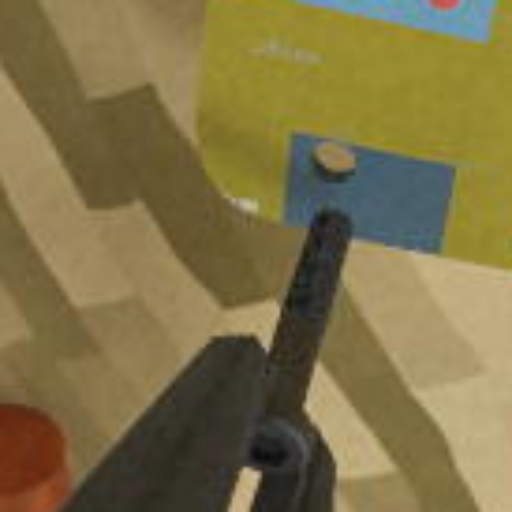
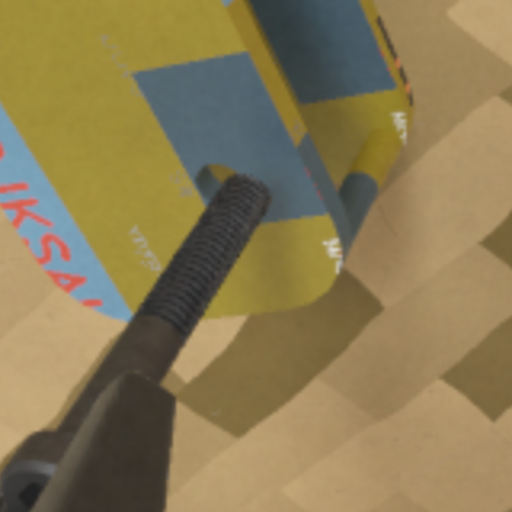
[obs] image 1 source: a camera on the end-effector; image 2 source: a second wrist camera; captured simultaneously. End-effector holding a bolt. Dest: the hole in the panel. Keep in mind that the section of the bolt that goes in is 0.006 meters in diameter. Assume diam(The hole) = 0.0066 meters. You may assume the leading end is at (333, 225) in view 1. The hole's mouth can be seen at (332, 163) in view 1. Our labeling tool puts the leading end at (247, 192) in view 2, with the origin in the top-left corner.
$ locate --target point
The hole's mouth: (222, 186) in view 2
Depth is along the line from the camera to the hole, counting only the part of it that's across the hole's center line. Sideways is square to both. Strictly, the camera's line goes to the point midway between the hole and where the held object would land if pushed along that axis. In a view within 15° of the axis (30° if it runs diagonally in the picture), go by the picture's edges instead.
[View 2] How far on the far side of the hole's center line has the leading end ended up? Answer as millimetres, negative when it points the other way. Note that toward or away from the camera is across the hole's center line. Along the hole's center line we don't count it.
-6.3
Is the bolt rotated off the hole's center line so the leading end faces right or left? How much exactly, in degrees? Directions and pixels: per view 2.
0°
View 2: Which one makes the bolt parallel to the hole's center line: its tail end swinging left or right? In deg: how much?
0°
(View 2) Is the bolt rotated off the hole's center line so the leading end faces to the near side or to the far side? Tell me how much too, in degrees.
0°
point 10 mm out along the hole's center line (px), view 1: (318, 202)
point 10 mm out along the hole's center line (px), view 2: (184, 241)
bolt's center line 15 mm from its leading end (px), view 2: (189, 282)
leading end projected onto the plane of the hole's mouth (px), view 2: (264, 166)
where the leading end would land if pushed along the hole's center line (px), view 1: (339, 206)
